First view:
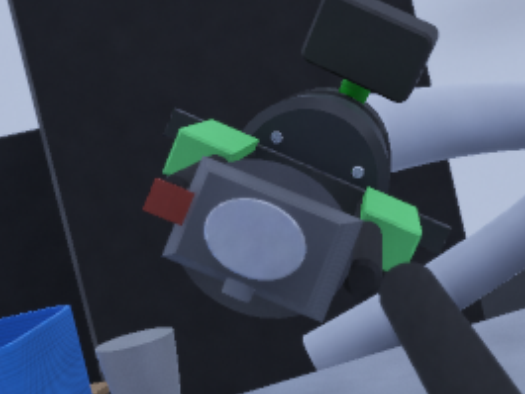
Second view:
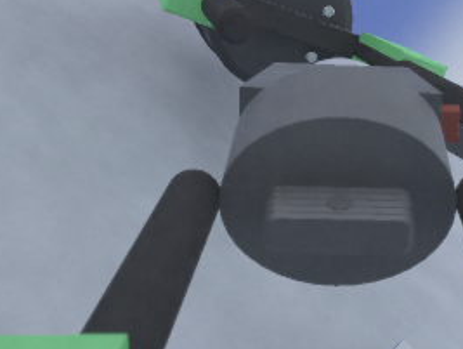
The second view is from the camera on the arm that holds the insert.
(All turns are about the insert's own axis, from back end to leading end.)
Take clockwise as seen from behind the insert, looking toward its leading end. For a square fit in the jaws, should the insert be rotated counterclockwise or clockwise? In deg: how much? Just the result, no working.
1 deg counterclockwise

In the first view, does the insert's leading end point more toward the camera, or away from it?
toward
